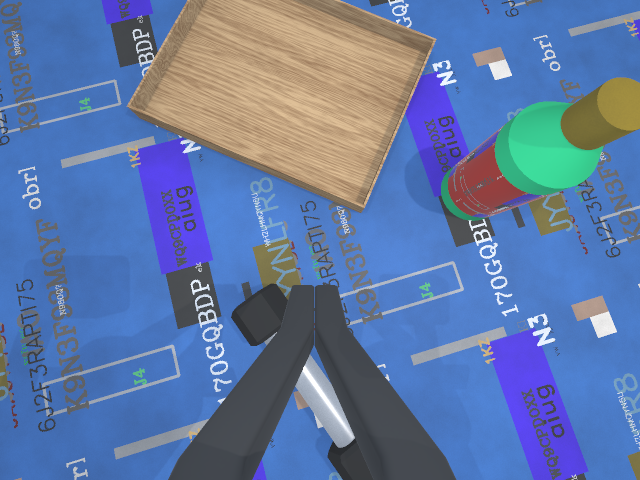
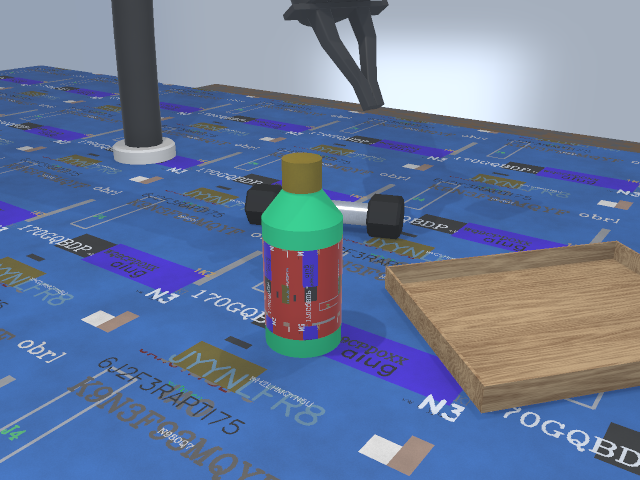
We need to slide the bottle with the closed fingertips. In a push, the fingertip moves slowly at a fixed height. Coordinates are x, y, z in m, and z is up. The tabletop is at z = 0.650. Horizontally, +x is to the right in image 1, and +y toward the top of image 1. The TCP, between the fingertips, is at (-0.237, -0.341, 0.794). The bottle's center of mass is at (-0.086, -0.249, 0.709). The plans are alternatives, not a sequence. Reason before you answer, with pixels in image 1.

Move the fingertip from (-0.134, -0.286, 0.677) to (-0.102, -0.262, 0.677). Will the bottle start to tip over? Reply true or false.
Center of mass: (511, 168)
Path: (433, 223) to (469, 196)
The push is 0.027 m up, and the edge of the base is 0.029 m past the center of mass.
Tipping takes table friction over about 1.1, and most tables have less.
Answer: false

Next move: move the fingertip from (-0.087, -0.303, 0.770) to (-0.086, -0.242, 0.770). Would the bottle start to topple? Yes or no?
Center of mass: (511, 168)
Path: (592, 221) to (581, 114)
The push is 0.120 m up, and the edge of the base is 0.029 m past the center of mass.
Tipping takes table friction over about 0.2, and most tables have more.
Answer: Yes

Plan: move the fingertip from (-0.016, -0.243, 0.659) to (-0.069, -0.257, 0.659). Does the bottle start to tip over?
Center of mass: (511, 168)
Path: (548, 183) to (494, 196)
The push is 0.009 m up, and the edge of the base is 0.029 m past the center of mass.
Tipping takes table friction over about 3.2, and most tables have less.
Answer: No.

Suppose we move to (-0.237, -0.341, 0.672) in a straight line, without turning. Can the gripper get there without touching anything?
Path of the gripper's tip: (314, 295) to (314, 287)
Height above the table: 0.144 m to 0.022 m
Nothing is in the way.
Answer: Yes.
